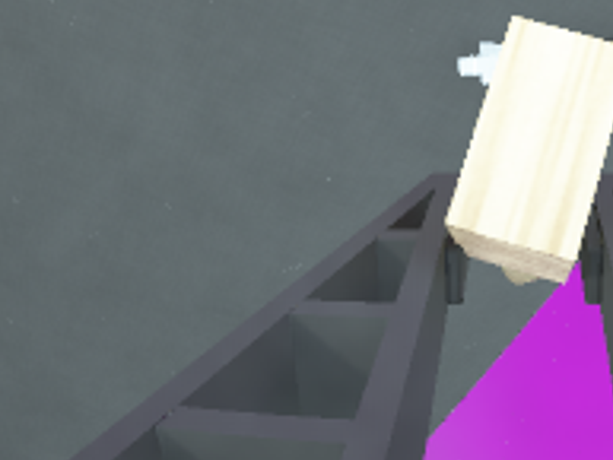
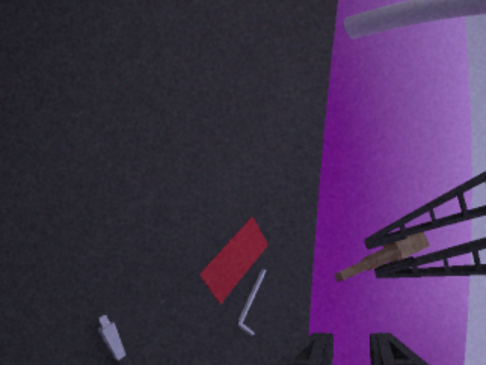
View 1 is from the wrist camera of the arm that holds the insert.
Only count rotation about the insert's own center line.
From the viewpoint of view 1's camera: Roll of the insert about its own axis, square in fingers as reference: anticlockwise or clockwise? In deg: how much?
clockwise, 16 degrees

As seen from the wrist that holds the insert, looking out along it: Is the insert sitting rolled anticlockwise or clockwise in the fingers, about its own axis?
clockwise

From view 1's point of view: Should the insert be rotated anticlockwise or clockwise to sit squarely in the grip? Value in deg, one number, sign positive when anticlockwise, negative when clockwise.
16

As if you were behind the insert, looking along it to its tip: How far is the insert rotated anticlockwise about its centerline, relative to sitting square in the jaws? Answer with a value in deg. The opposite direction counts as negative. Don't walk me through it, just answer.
-16

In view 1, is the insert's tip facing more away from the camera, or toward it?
away
